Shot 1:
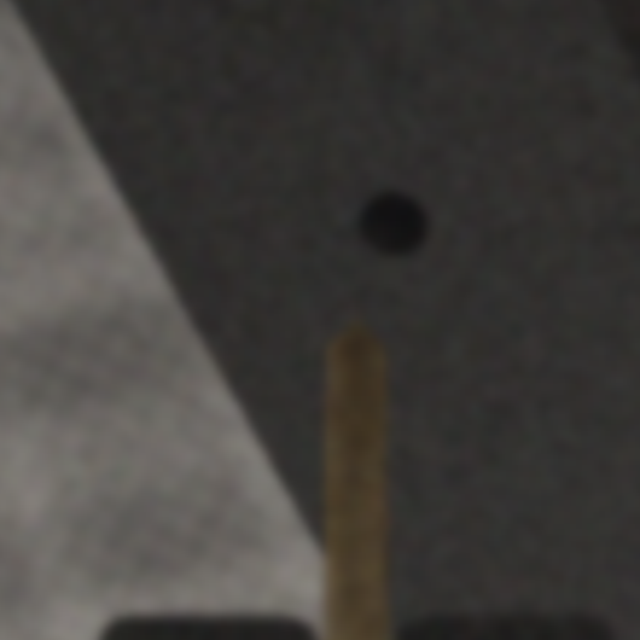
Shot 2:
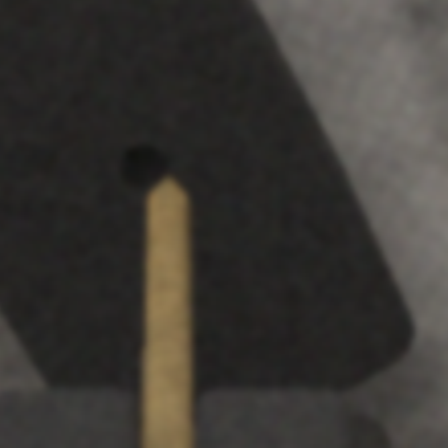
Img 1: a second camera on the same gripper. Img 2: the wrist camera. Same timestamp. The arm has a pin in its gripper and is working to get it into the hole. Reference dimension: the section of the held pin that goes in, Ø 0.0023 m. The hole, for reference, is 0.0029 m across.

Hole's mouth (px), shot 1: (393, 224)
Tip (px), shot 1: (356, 322)
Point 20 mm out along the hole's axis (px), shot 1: (333, 430)
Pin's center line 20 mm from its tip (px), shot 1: (356, 550)
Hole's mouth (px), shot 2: (142, 166)
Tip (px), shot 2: (168, 180)
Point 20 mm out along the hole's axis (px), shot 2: (184, 316)
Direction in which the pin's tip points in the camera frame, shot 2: [0.00, -0.39, 0.92]
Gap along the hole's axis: 6.1 mm
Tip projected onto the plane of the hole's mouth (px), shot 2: (155, 138)
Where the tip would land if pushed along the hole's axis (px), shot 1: (374, 263)
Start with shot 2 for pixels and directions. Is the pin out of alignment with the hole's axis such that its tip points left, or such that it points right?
Right
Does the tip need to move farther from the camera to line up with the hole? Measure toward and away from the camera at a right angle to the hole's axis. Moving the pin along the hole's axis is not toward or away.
Yes
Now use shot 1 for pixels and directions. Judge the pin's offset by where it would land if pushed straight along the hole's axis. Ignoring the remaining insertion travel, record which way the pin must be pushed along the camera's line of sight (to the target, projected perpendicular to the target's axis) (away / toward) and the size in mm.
Toward, 1.9 mm
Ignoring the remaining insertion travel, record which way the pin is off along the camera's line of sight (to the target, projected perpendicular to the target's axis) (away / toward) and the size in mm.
Away, 1.9 mm
